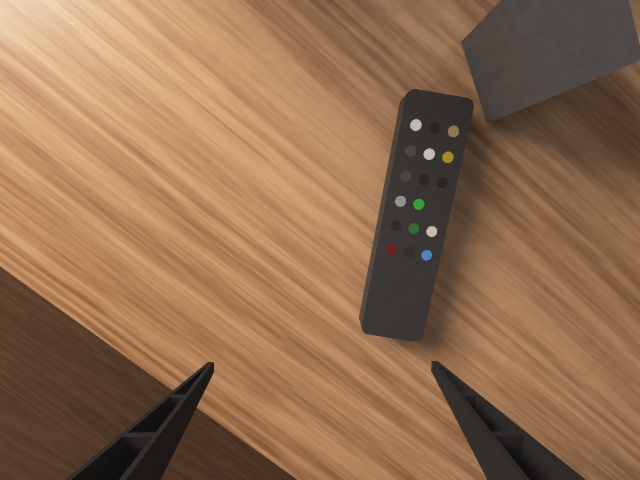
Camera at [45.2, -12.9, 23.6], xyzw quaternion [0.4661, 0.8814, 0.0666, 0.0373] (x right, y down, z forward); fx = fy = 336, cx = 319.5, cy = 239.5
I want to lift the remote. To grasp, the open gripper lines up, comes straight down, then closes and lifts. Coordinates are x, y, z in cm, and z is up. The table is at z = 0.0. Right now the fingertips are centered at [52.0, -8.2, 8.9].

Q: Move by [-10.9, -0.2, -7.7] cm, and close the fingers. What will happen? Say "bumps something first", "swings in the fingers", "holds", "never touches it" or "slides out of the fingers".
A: holds
